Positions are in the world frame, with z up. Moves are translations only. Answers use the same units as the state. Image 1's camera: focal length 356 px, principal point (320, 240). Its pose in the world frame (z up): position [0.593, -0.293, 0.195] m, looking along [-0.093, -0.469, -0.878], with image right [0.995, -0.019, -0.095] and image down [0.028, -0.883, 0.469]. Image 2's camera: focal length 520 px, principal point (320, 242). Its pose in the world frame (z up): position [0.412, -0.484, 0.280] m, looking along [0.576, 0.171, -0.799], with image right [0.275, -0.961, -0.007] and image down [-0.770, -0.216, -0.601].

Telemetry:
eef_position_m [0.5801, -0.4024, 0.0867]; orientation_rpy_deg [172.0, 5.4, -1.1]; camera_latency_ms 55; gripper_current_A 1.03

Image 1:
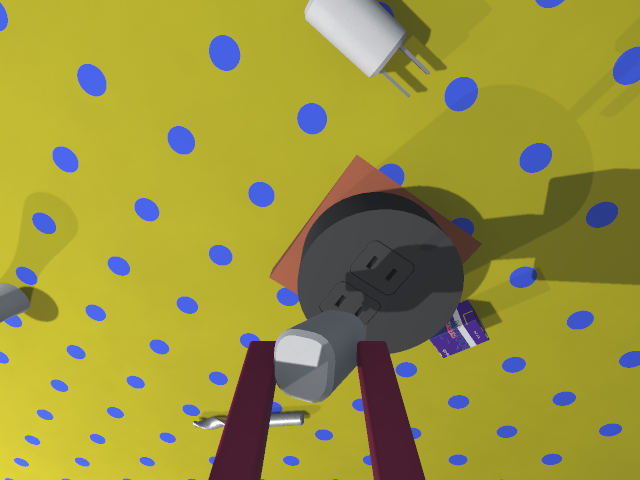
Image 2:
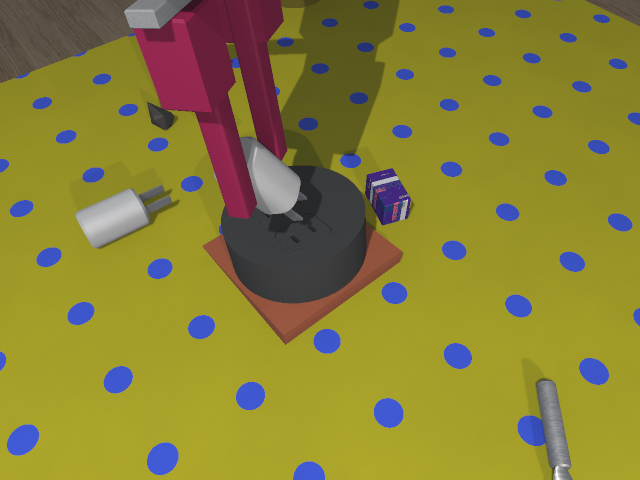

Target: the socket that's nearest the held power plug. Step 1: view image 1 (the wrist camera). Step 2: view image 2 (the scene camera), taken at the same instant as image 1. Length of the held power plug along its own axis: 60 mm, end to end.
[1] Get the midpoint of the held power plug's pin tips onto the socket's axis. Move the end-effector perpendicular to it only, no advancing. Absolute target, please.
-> [0.5795, -0.4020, 0.0867]
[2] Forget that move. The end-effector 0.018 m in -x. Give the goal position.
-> [0.5621, -0.4024, 0.0867]
